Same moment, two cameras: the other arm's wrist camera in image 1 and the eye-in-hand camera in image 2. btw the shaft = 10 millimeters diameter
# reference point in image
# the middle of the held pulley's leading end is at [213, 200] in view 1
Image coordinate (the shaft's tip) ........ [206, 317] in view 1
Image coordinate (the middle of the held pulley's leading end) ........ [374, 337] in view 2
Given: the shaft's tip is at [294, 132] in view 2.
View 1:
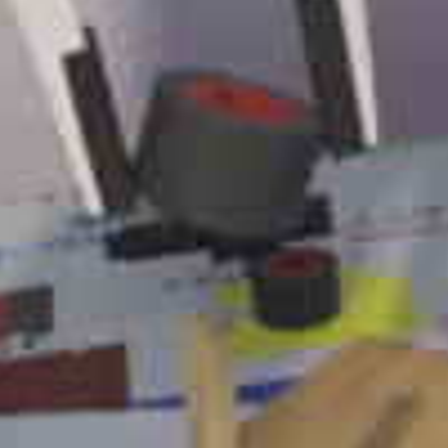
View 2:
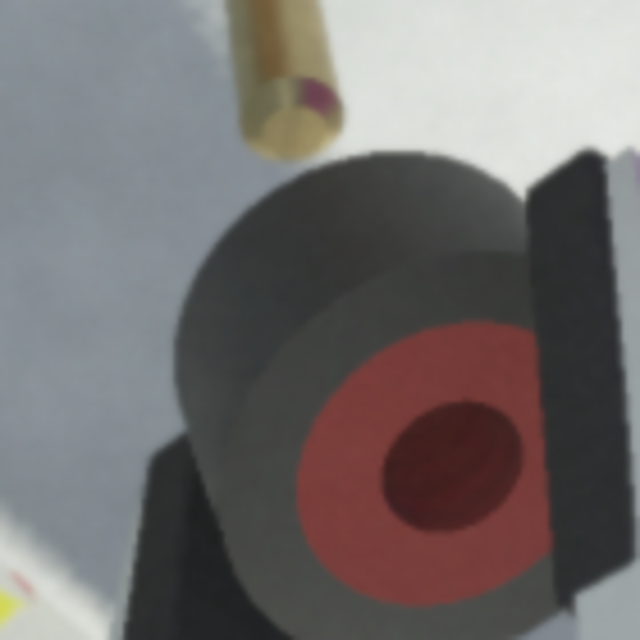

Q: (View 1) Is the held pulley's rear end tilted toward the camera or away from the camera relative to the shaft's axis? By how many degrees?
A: Away, 6°
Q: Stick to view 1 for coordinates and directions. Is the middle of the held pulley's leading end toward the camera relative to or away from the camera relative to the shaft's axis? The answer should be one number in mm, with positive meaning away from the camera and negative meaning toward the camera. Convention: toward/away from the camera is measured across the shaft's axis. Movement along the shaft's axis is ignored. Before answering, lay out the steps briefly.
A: View 1: leading end at [213, 200], shaft at [206, 317]
View 2: leading end at [374, 337], shaft at [294, 132]
Let g be the gap along the axis, d the offset away from view 1's camera, and s the offset to the right in view 1
s ≈ 2.1 mm
In view 1 it looks 21.3 mm out along the axis: 0.86 g + 0.51 d = 21.3
In view 2 it looks 17.0 mm out along the axis: 0.6 g - 0.65 d - 0.48 s = 17.0
Solving: g = 26.6 mm, d = -3.1 mm
Answer: -3.1
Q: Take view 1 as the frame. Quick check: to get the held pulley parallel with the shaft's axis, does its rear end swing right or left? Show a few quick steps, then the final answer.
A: Leading end at [213, 200]
10 mm back along its center line: [227, 150]
If it were straight, that would be at [212, 150]
The difference has a component of 15.7 px right
At about 5.59 px/mm, that's 15.7 / 5.59 = 2.8 mm
Its rear end leans asin(2.8 / 10) = 16° that way, so its leading end points left
Answer: Left
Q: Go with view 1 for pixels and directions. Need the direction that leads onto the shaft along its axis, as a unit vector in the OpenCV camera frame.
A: [-0.03, 0.79, 0.62]
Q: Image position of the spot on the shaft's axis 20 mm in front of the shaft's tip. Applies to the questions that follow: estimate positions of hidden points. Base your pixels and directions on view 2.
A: [318, 276]
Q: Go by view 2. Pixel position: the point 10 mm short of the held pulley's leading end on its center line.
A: [411, 399]
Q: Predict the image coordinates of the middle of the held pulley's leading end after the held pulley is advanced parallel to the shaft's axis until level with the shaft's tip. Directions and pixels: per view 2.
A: [334, 137]
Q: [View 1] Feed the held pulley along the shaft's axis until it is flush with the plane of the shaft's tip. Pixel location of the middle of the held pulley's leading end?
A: [217, 325]
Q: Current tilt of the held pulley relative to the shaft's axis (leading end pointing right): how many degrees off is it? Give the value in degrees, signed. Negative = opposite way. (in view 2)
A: -10
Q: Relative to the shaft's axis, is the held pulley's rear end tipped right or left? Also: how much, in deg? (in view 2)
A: Right, 10°
